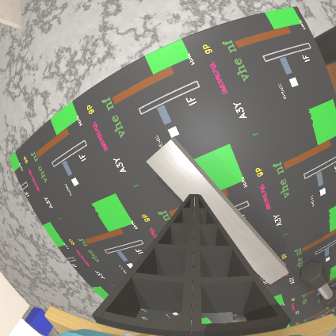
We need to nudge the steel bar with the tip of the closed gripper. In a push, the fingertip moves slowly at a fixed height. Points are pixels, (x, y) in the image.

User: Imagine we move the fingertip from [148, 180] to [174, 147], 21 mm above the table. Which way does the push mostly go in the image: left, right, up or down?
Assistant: up

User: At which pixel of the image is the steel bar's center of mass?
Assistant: [232, 227]

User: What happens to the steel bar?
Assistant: It slides, and turns clockwise by about 15° (seen from above).
